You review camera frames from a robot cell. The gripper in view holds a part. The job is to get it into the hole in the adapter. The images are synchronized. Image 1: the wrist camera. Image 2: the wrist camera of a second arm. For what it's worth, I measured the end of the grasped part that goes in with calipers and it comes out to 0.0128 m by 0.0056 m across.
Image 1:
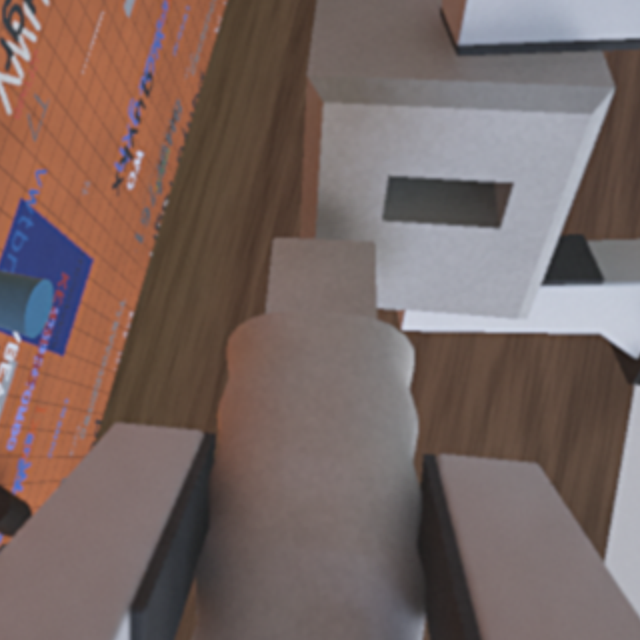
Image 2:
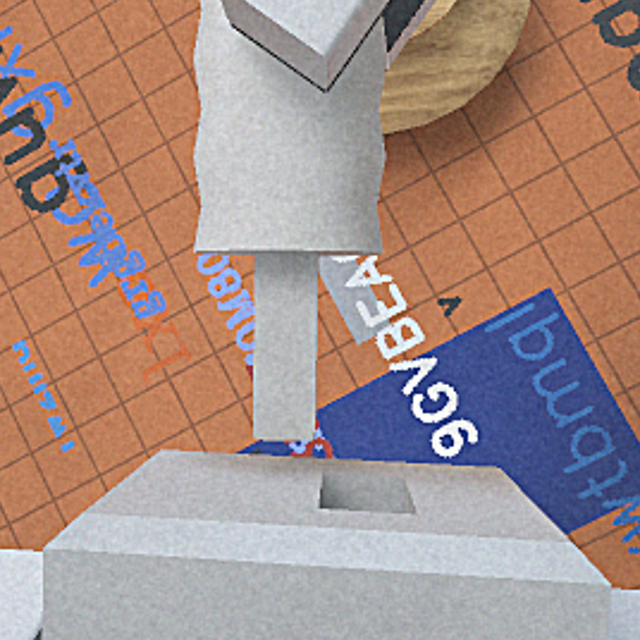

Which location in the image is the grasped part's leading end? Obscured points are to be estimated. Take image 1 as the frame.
(323, 254)

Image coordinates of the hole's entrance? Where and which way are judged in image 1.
(445, 202)

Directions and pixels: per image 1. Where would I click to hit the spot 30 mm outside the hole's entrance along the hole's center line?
(460, 407)

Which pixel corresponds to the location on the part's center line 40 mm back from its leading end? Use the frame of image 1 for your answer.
(310, 557)

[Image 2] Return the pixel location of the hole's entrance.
(365, 491)

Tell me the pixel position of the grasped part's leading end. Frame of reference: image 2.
(286, 429)

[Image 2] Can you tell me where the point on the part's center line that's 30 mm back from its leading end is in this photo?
(290, 115)

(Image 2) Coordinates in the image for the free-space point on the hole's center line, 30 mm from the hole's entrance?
(383, 119)

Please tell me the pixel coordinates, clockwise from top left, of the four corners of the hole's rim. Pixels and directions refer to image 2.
(322, 473), (404, 477), (417, 514), (318, 508)

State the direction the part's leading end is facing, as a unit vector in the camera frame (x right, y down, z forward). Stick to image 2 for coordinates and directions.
[-0.01, 0.99, 0.12]

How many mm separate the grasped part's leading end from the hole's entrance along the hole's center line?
2.9 mm

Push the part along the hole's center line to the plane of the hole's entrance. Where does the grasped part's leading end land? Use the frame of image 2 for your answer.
(285, 458)

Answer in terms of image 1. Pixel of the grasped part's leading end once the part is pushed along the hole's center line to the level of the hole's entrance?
(324, 239)

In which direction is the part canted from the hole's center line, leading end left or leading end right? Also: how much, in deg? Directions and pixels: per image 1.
left, 1.5°

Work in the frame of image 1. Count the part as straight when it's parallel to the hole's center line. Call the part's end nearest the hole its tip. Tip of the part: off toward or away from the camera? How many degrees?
Toward, 1.6°

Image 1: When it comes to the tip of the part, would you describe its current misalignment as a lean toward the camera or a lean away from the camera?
Toward

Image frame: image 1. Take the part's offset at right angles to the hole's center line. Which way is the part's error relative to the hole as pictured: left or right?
Left

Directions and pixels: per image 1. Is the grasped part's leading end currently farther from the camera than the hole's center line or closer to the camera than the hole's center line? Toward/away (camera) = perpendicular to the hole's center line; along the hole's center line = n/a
farther

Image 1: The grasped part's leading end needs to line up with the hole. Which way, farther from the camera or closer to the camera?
closer

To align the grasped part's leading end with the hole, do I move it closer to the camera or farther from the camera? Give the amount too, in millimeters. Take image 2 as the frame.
closer, 14.3 mm

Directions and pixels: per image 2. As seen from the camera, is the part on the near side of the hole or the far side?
far
